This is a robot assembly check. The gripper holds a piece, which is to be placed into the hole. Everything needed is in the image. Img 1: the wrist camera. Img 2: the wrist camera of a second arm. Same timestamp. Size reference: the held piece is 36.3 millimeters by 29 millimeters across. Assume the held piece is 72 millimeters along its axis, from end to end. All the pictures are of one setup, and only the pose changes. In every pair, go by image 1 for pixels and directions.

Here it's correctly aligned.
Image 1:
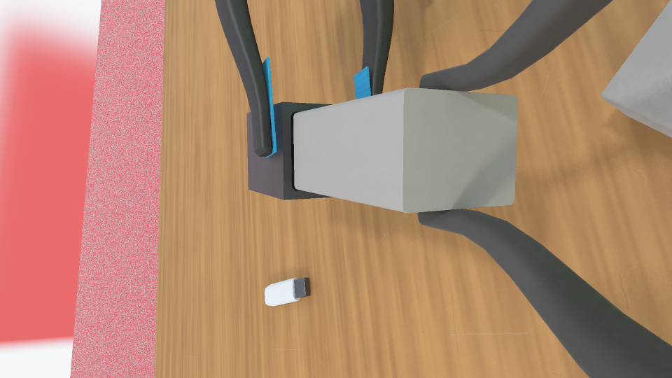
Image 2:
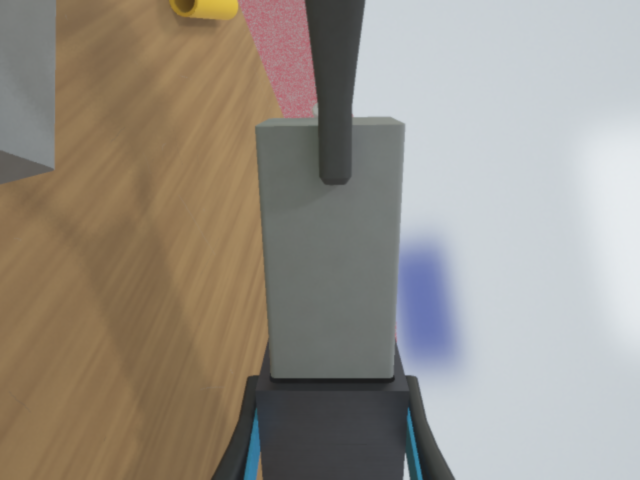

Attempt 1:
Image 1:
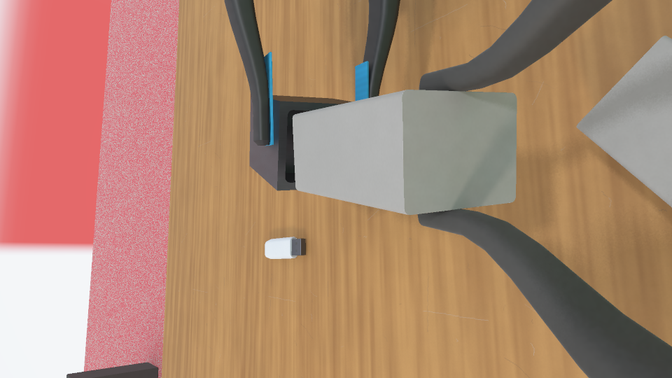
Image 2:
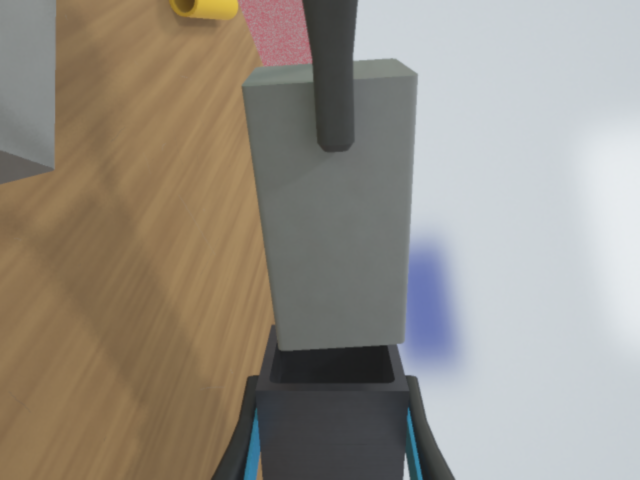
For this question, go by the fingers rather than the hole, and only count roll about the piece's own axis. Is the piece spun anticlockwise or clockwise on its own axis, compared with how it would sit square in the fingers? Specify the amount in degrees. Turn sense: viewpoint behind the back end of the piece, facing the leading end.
Anticlockwise, 2 degrees

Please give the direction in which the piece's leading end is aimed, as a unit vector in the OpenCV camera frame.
[-0.45, -0.08, 0.89]

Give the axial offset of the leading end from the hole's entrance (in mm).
15 mm

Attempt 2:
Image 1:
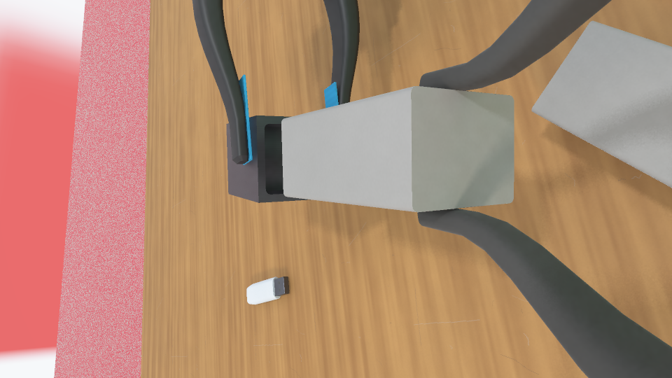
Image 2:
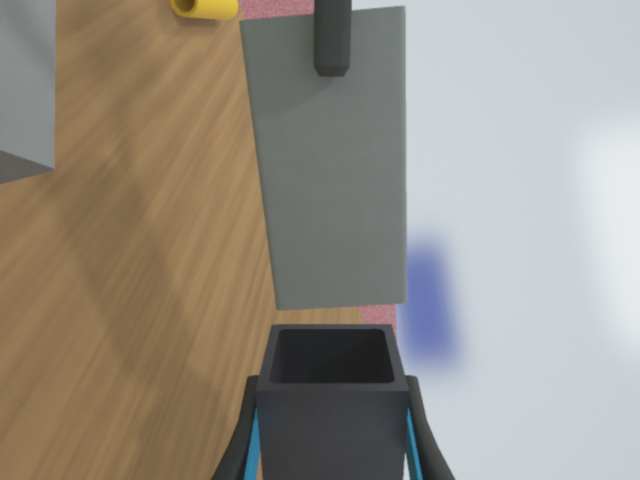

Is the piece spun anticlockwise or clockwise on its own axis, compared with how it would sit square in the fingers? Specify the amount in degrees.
0 degrees

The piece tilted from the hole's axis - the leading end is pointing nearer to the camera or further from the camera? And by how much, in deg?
Nearer, 3 degrees

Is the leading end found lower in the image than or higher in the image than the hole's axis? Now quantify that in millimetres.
Higher, 1 mm

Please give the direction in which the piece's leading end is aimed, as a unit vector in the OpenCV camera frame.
[-0.52, -0.04, 0.85]

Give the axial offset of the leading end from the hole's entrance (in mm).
25 mm

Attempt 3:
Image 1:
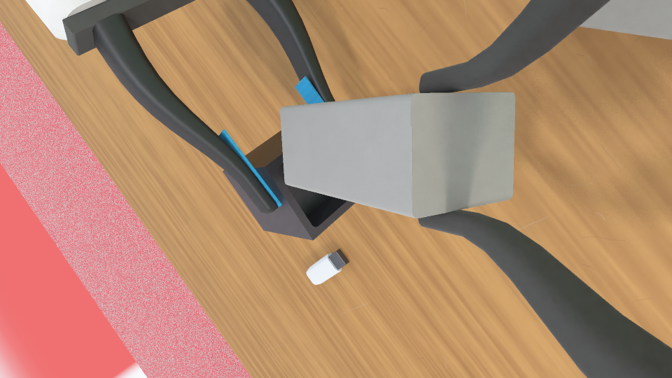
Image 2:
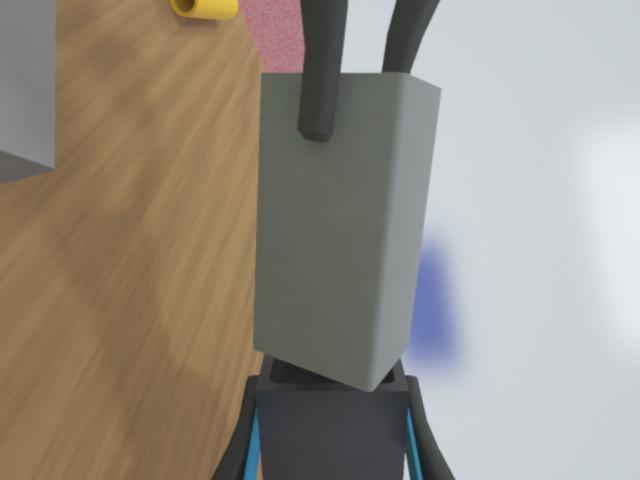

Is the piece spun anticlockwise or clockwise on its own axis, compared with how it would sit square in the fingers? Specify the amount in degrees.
Anticlockwise, 4 degrees

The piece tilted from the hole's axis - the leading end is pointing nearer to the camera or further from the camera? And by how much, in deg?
Further, 2 degrees

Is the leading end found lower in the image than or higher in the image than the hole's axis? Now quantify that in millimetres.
Higher, 12 mm

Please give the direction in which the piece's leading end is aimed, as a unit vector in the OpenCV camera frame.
[-0.52, -0.12, 0.84]

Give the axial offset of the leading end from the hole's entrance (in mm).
12 mm
